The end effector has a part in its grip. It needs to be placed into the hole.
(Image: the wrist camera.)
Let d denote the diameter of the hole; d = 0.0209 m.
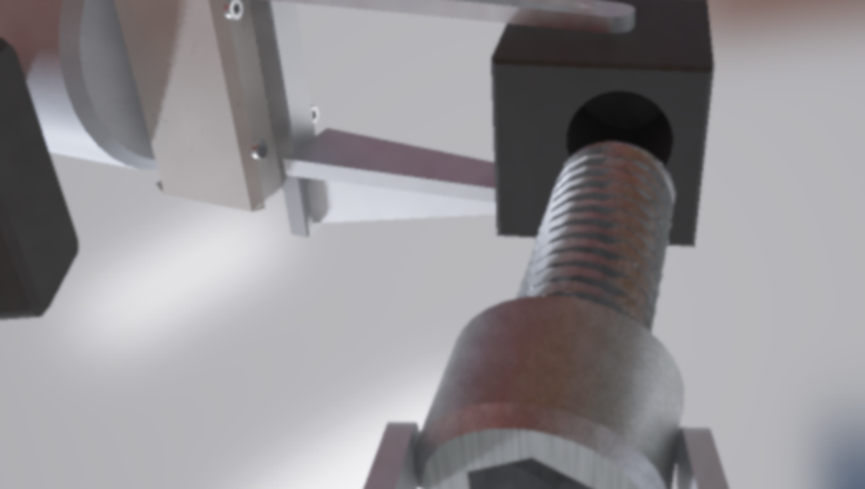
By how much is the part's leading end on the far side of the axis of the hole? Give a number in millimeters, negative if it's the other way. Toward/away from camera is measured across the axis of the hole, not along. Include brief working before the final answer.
Tip at (616, 190), hole at (619, 142)
Gap along the axis ≈ 31.4 mm
Pushed straight in, it lands at (624, 115)
Its miss has a component of 26.6 px towards the camera
Scale that way ≈ 4.86 px/mm
Offset = 26.6 / 4.86 = 5.5 mm
So: -5.5
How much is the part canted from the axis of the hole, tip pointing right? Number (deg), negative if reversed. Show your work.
Tip at (616, 190)
50 mm back along its center line: (556, 418)
If it were straight, that would be at (596, 380)
The difference has a component of 35.7 px left
At about 8.07 px/mm, that's 35.7 / 8.07 = 4.4 mm
Its rear end leans asin(4.4 / 50) = 5° that way, so its tip points right
So: 5
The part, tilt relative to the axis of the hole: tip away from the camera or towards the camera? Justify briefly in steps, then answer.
Tip at (616, 190)
50 mm back along its center line: (556, 418)
If it were straight, that would be at (596, 380)
The difference has a component of 46.3 px away from the camera
At about 6.19 px/mm, that's 46.3 / 6.19 = 7.5 mm
Its rear end leans asin(7.5 / 50) = 9° that way, so its tip points towards the camera
So: Towards
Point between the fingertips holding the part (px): (548, 442)
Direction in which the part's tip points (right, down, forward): [0.21, -0.68, 0.70]
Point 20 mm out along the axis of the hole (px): (614, 189)
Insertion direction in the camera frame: [0.11, -0.58, 0.81]
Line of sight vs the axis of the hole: 24 degrees
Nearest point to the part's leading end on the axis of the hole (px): (610, 220)
